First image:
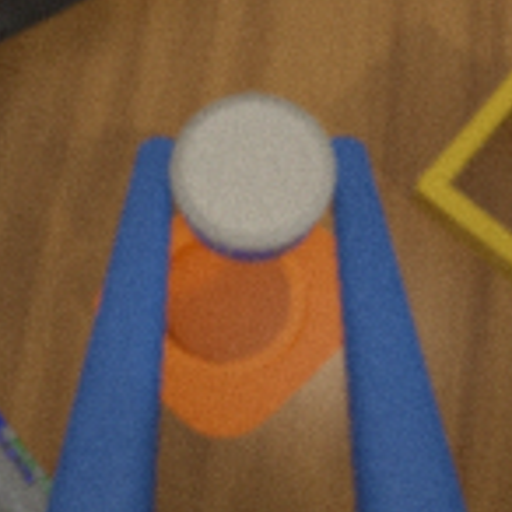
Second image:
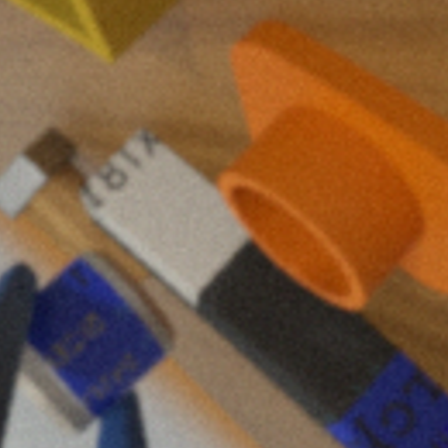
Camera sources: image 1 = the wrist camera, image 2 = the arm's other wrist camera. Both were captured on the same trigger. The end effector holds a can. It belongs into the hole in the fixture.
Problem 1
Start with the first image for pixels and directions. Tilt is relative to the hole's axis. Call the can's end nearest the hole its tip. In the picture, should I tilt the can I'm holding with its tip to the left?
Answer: No
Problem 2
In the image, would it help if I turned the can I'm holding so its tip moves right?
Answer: Yes
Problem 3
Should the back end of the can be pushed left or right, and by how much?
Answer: Left, 6°
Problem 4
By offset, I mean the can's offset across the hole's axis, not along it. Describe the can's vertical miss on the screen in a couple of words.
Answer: Too far up
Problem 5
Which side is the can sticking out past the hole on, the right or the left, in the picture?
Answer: right
